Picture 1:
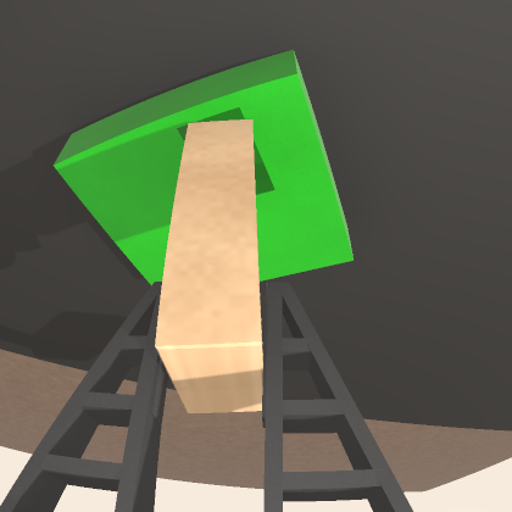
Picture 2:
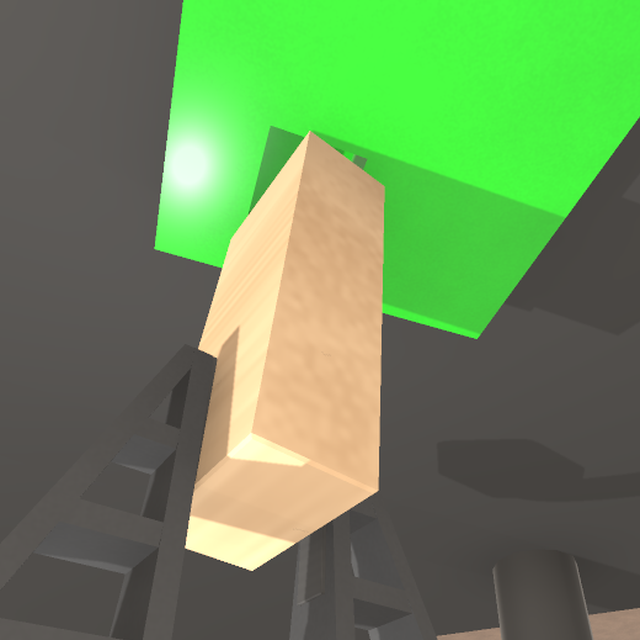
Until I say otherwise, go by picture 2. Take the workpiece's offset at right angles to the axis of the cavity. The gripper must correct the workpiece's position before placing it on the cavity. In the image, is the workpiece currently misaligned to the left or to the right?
To the right

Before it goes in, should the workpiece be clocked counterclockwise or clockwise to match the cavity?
counterclockwise

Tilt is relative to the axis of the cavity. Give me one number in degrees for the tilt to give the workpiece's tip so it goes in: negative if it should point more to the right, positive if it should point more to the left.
+2°

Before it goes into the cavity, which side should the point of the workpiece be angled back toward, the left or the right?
It should be angled back toward the left.
